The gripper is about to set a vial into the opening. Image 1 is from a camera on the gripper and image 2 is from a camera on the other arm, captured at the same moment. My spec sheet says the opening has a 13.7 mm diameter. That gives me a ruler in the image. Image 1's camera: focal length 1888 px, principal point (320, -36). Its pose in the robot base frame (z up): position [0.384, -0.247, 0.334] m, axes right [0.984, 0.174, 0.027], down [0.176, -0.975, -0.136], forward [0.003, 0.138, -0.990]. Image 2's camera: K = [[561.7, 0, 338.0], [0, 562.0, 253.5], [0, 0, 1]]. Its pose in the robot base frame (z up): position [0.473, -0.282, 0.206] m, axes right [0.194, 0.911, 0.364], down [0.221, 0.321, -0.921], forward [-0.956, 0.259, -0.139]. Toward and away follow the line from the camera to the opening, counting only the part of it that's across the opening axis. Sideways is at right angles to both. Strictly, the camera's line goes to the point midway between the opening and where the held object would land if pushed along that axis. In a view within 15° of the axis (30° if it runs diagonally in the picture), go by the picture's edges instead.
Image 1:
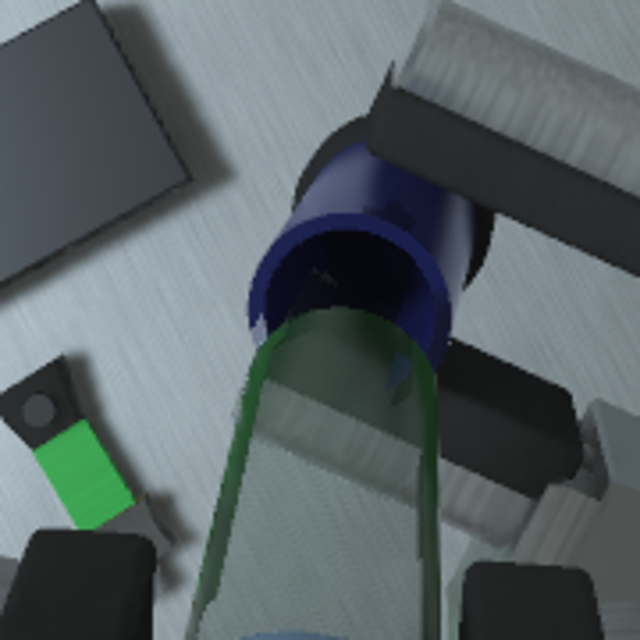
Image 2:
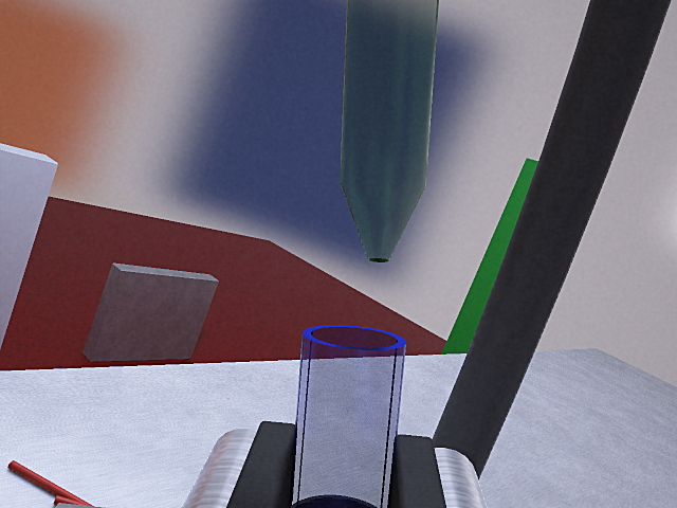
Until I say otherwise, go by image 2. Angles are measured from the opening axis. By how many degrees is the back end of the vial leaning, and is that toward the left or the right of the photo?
2°, toward the left.

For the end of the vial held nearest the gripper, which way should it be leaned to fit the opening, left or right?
right

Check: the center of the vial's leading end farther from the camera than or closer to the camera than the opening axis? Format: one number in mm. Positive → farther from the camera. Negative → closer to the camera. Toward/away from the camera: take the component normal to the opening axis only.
-0.5

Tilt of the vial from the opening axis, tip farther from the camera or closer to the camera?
farther

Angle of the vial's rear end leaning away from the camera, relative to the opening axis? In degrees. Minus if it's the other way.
-7
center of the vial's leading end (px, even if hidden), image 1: (348, 333)
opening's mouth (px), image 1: (349, 313)
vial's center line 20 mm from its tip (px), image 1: (334, 455)
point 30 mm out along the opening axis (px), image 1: (287, 448)
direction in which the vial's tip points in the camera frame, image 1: [0.06, -0.19, 0.98]
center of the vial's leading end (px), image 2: (378, 260)
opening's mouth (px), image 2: (354, 336)
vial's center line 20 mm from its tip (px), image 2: (385, 127)
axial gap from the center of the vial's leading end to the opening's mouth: 12.4 mm
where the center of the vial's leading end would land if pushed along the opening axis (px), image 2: (371, 339)
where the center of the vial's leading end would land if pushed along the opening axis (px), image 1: (369, 287)

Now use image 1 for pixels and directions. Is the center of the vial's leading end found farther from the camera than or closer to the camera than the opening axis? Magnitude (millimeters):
2.7 mm closer

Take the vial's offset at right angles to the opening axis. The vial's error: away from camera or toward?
Toward the camera.

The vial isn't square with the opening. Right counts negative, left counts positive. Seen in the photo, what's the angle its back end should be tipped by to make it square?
6°

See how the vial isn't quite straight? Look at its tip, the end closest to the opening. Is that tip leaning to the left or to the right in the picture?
Left

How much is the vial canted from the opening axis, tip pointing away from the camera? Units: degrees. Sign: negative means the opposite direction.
-2

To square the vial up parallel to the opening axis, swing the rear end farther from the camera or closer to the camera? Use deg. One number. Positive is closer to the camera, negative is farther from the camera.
2
